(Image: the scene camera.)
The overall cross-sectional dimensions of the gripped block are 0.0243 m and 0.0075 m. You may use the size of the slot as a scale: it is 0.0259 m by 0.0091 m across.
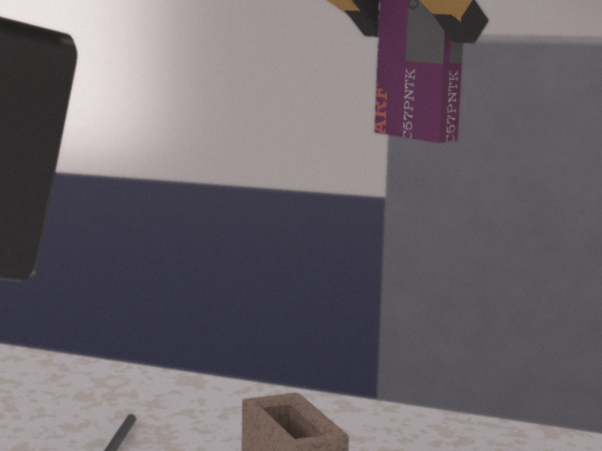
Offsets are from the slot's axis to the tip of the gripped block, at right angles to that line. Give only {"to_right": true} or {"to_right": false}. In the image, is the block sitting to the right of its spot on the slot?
{"to_right": true}

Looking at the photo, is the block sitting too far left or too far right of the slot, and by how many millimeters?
Too far right, 31.2 mm

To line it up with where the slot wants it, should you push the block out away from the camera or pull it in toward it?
Pull in

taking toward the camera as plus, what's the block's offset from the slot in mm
-16.3 mm
